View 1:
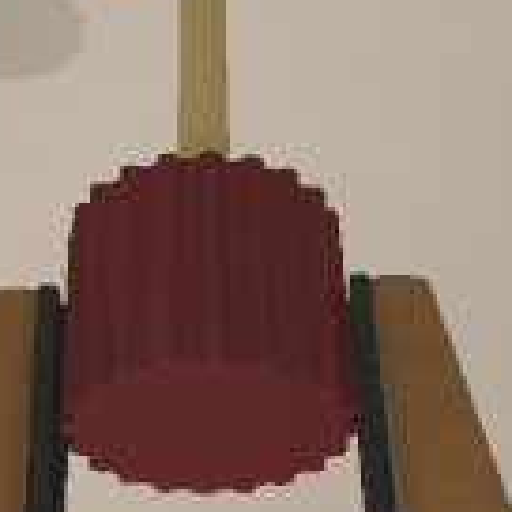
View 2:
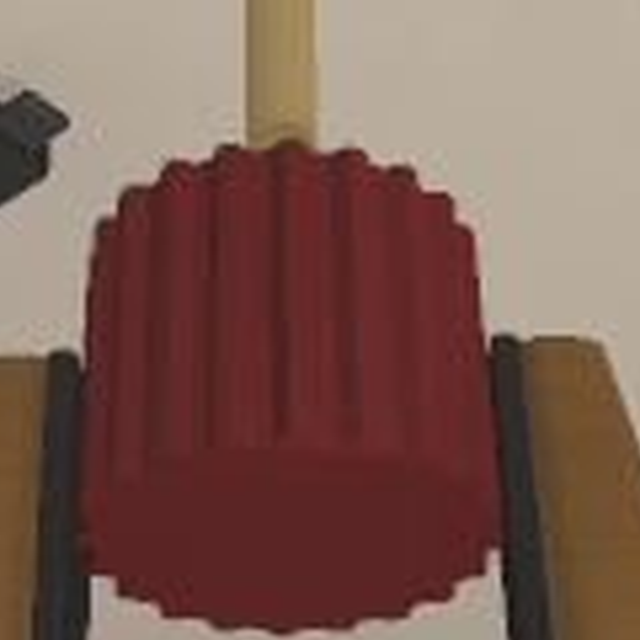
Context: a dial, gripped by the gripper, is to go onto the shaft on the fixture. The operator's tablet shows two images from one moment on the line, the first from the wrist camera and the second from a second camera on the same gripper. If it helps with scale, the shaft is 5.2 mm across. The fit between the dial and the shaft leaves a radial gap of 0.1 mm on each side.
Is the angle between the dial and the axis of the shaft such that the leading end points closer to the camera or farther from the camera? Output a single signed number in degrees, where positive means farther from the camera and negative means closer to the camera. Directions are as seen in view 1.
0

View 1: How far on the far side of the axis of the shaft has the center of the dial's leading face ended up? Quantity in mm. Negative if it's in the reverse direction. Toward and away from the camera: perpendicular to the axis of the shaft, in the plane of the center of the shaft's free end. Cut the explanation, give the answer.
0
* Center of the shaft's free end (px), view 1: (203, 152)
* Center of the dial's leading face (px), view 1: (204, 236)
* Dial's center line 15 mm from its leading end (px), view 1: (207, 371)
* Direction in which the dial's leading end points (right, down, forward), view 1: [-0.10, -0.67, 0.73]
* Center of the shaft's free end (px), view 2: (281, 145)
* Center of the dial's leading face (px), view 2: (283, 264)
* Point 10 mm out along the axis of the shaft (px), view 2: (283, 259)
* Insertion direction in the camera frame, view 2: [-0.10, -0.67, 0.73]
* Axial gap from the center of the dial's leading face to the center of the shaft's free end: 10 mm
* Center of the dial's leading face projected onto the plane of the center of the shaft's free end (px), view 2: (281, 145)
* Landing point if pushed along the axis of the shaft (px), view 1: (203, 152)

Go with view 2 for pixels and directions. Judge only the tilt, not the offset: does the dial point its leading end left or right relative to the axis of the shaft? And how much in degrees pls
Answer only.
0 degrees
